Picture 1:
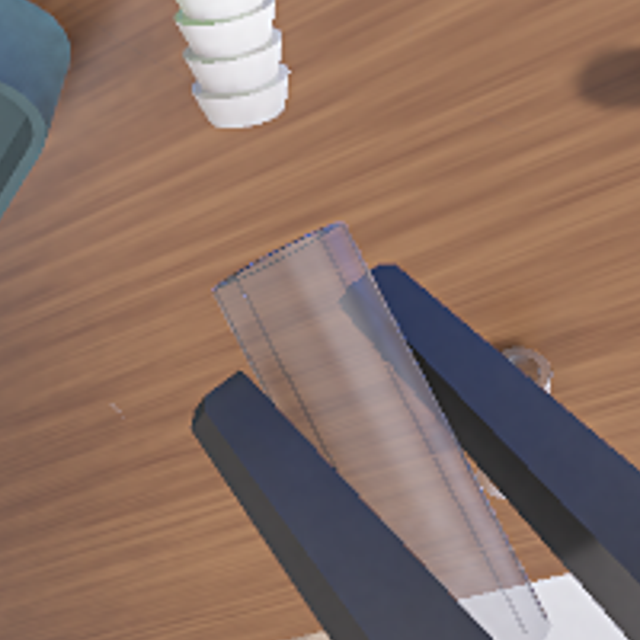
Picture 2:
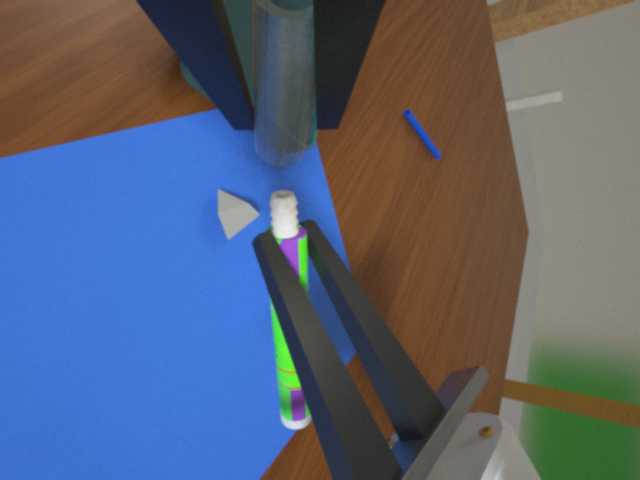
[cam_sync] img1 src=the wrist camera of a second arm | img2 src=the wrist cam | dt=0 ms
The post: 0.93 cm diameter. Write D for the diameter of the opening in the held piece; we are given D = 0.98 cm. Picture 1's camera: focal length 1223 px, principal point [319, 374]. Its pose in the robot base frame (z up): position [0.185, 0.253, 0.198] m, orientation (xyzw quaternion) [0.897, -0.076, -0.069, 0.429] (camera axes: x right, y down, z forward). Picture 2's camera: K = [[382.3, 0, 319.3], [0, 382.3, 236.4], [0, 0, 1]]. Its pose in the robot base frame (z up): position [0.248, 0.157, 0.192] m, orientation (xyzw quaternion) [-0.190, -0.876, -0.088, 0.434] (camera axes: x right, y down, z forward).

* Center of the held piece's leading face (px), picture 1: [277, 255]
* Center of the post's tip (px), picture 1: [247, 112]
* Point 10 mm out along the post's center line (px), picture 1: [267, 206]
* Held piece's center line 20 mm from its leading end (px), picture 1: [367, 429]
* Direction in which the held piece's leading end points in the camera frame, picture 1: [-0.46, -0.89, -0.02]
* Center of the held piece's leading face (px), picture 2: [280, 147]
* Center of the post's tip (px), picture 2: [282, 194]
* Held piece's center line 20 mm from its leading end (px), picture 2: [283, 96]
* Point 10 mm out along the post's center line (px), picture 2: [280, 164]
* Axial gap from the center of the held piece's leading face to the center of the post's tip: 15.6 mm
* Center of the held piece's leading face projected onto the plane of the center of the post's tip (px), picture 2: [283, 194]
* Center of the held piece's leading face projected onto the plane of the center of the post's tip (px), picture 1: [246, 112]

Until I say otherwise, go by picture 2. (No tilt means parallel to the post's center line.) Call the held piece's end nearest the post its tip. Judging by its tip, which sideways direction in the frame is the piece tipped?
Left

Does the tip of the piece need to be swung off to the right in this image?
Yes.

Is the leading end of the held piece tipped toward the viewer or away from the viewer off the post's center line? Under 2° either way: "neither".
Away

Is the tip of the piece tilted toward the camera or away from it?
away

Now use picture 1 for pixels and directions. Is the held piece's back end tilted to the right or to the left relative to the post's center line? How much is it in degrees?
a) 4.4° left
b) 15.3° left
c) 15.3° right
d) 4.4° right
c
